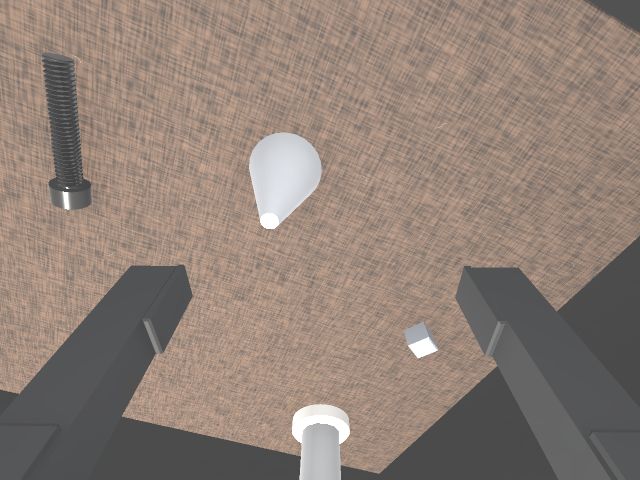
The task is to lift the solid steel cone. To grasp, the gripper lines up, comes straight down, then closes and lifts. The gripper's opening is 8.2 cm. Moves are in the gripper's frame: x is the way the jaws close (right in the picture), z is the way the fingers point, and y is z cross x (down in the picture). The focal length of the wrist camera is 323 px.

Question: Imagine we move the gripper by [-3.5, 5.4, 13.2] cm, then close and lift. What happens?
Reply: It slips out as the fingers close.

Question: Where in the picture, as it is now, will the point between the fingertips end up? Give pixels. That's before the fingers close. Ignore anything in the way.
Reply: [276, 225]

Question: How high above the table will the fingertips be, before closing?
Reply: 8.0 cm
